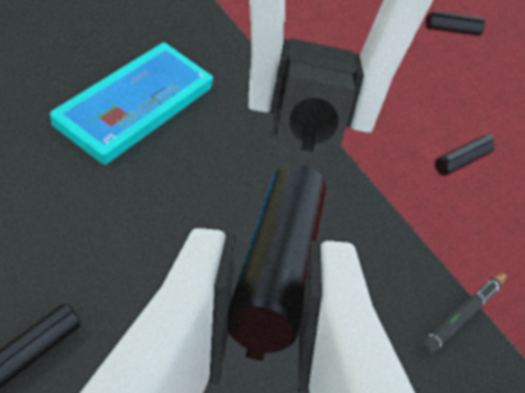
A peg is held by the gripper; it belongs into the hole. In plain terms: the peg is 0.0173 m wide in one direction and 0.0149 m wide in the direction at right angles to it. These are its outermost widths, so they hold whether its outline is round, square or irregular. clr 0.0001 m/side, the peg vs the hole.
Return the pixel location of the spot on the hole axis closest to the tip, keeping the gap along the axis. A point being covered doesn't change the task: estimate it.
(314, 161)
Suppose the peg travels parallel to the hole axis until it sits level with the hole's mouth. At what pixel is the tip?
(300, 143)
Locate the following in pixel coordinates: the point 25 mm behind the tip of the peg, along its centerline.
(283, 243)
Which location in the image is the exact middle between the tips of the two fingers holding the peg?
(268, 283)
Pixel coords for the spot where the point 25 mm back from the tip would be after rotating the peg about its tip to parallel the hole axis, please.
(297, 232)
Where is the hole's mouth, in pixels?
(313, 121)
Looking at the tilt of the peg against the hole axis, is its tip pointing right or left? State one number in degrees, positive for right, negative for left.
+7
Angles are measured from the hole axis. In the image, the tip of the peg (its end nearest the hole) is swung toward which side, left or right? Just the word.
right
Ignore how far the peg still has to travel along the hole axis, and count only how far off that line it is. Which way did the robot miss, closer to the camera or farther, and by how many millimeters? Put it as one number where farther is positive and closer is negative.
+7.2 mm
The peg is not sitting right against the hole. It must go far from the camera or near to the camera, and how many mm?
Near to the camera, by 7.2 mm.
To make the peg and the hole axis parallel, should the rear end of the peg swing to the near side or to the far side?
near side
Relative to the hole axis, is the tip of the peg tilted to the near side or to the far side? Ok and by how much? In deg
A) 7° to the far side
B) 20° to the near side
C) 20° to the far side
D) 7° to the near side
D
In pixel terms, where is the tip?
(299, 186)
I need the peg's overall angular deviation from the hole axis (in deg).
11
